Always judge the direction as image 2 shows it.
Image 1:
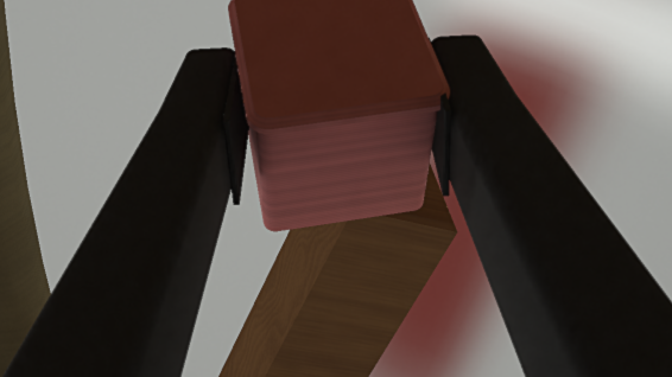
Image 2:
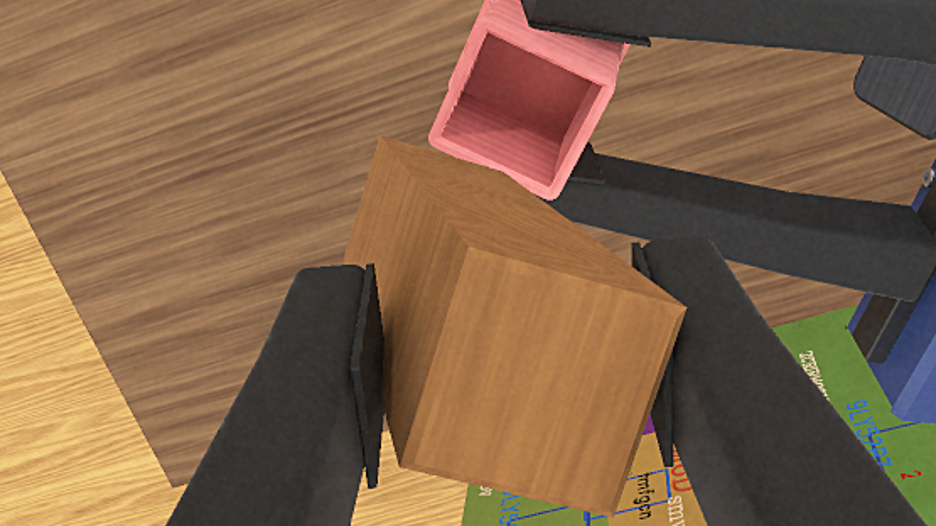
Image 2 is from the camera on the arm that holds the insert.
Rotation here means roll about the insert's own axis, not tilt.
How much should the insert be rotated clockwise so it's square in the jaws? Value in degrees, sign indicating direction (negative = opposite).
-22
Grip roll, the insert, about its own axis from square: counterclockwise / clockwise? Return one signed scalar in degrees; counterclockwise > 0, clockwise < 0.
-22
